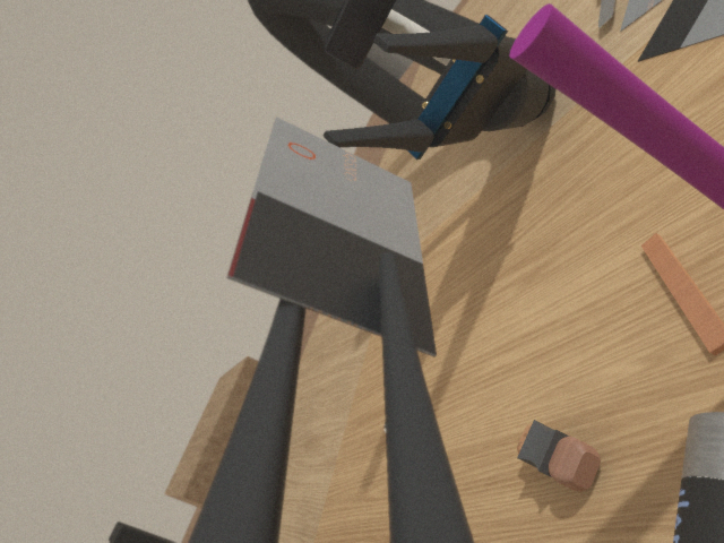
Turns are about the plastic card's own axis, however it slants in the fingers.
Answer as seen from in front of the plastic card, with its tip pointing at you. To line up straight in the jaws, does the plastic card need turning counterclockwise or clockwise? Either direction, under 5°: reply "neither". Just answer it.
Clockwise

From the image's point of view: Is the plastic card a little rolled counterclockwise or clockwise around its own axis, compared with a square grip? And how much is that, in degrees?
28° clockwise
